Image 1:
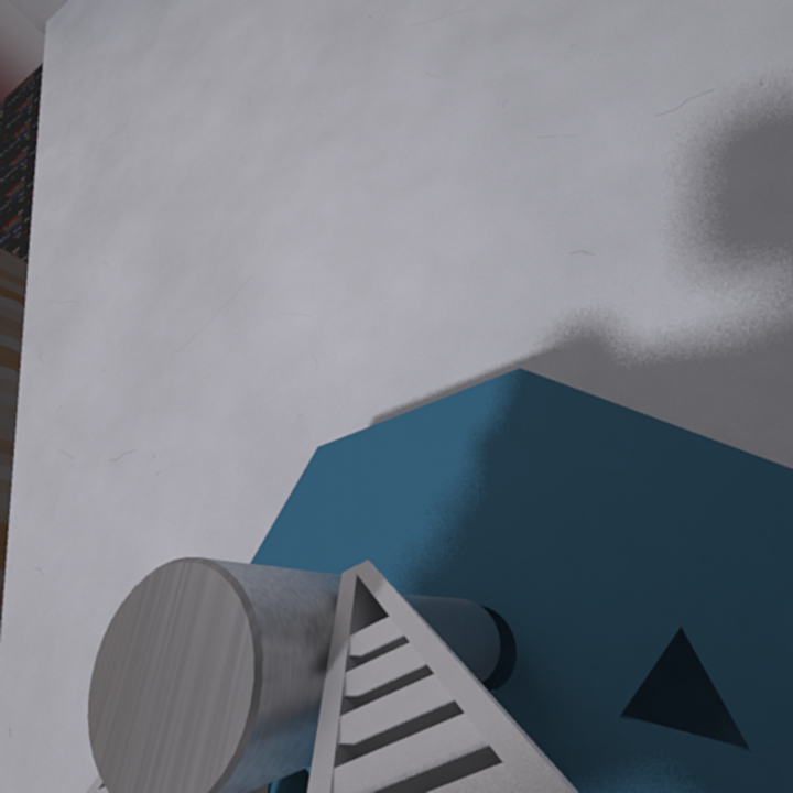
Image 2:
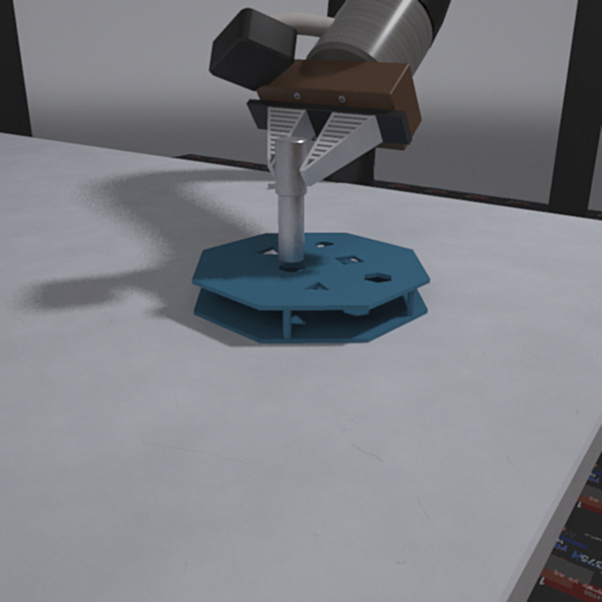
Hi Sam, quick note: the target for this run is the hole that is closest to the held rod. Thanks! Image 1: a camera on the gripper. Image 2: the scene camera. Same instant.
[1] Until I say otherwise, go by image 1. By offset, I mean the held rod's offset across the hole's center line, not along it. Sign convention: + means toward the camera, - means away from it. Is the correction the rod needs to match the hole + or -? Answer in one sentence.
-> The correction is +.
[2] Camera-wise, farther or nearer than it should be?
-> Farther
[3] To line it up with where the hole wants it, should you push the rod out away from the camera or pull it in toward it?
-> Pull in
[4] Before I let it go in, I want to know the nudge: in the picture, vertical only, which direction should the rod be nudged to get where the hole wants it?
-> Down
